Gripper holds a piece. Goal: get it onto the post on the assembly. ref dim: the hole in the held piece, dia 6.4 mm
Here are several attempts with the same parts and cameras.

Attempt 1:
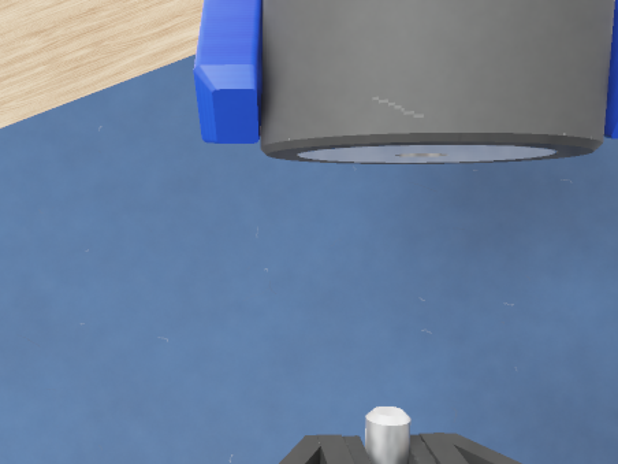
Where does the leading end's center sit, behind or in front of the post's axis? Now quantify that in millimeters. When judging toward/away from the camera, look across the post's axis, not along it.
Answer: Behind, 6.5 mm
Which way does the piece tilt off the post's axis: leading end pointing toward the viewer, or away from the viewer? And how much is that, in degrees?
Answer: Toward, 5°
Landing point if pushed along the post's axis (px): [409, 396]
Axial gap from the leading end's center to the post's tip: 30.8 mm

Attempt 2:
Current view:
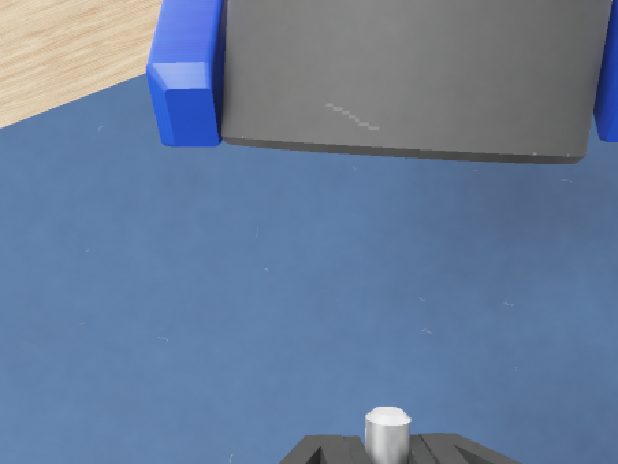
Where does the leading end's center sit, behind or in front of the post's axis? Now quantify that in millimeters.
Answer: In front, 1.4 mm
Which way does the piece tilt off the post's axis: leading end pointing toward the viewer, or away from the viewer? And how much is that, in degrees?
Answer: 0°
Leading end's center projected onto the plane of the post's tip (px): [382, 414]
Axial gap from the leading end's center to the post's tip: 31.2 mm

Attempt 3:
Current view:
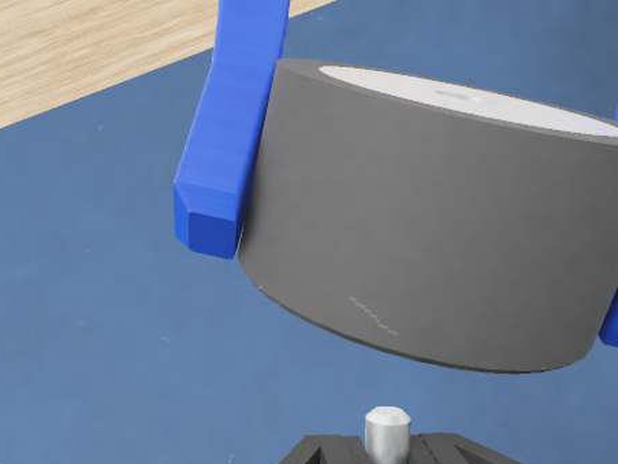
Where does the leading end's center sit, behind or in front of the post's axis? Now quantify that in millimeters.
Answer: In front, 4.6 mm
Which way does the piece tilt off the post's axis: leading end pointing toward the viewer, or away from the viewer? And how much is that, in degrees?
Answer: Away, 8°
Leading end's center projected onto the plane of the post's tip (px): [400, 424]
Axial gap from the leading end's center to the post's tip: 15.8 mm

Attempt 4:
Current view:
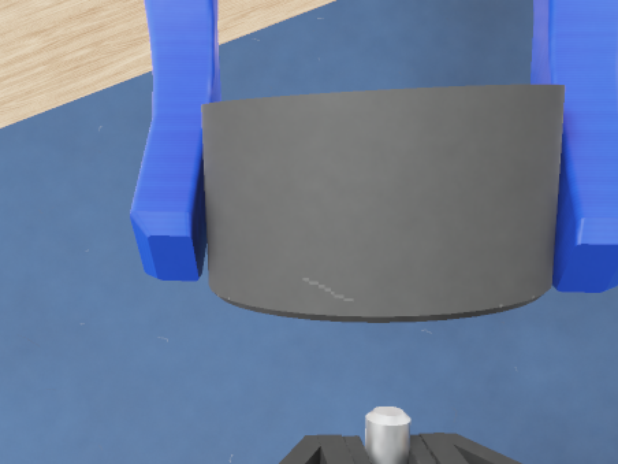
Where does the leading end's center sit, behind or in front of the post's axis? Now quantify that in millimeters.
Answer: Behind, 0.1 mm
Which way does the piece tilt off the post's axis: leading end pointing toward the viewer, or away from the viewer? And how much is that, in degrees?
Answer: Away, 1°
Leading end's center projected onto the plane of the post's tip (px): [367, 409]
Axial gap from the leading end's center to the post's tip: 15.8 mm

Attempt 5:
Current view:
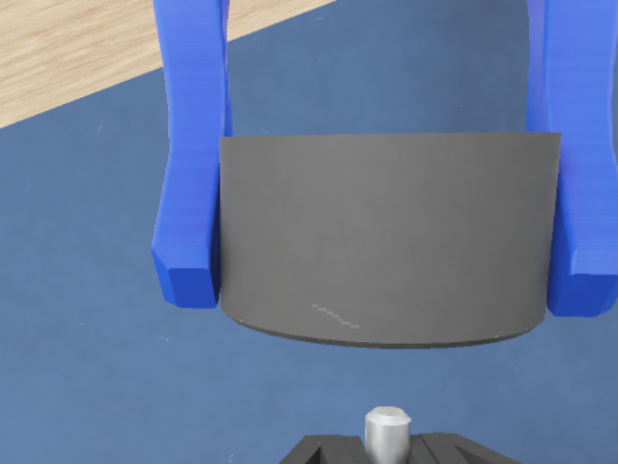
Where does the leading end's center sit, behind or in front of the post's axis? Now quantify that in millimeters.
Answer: Behind, 4.7 mm
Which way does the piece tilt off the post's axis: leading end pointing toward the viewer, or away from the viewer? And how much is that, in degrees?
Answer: 0°
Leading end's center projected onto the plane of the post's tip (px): [372, 398]
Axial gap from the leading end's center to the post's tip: 11.6 mm

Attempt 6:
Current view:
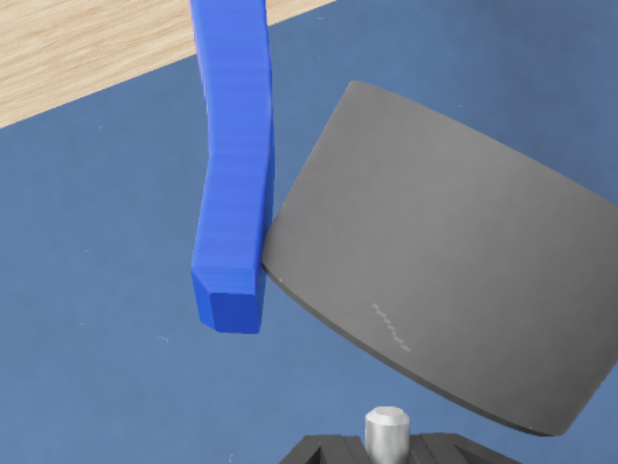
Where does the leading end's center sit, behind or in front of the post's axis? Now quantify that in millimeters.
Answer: In front, 4.2 mm
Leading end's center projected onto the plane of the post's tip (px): [399, 423]
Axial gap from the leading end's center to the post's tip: 10.5 mm

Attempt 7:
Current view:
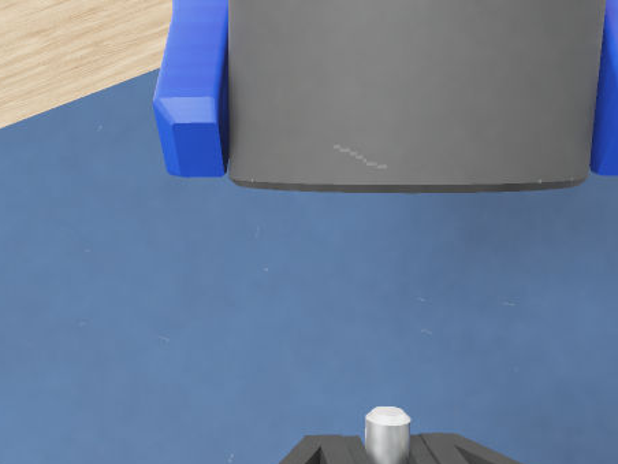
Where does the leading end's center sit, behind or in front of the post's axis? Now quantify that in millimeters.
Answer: 0.0 mm
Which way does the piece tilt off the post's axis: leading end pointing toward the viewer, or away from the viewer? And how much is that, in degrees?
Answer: 0°
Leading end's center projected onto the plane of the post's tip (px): [388, 411]
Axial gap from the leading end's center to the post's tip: 27.8 mm
